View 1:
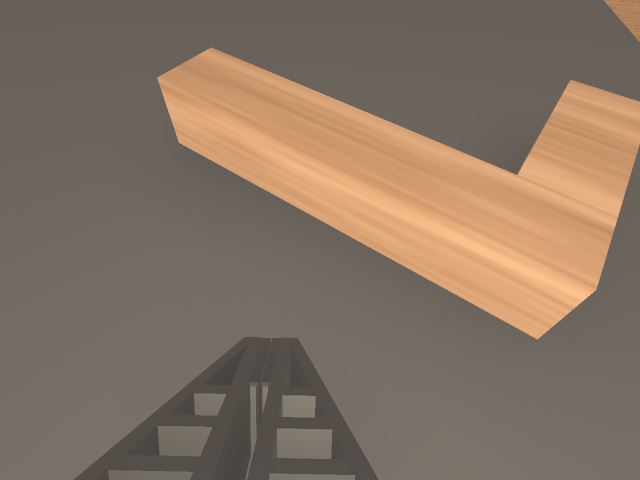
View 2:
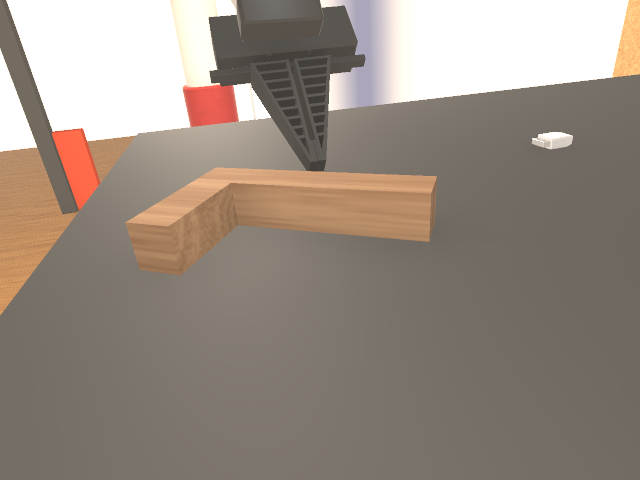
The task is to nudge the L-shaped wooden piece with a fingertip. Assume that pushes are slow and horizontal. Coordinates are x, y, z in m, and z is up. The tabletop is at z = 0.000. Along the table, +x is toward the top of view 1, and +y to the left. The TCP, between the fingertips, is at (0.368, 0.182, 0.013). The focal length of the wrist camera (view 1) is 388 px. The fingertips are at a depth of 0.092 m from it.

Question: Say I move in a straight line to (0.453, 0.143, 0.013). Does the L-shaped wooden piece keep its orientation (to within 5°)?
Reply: No
